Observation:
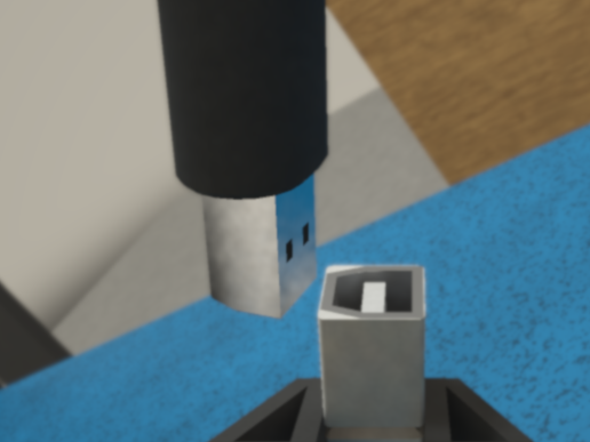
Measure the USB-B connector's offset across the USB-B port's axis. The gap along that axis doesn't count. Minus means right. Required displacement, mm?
-10.6 mm
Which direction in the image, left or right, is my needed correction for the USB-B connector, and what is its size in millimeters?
Right, 10.6 mm
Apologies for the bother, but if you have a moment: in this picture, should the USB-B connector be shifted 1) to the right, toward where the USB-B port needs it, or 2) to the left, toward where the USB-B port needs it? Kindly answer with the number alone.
1
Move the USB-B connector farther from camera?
Yes
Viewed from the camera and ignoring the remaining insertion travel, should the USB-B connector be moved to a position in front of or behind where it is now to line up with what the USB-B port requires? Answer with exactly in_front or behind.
behind
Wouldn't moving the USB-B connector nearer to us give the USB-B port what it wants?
No
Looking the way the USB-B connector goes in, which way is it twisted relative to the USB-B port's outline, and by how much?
Clockwise, 17°
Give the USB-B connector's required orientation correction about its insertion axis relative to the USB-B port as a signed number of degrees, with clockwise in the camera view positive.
-17°
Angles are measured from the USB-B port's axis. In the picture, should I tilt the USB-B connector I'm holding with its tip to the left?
No
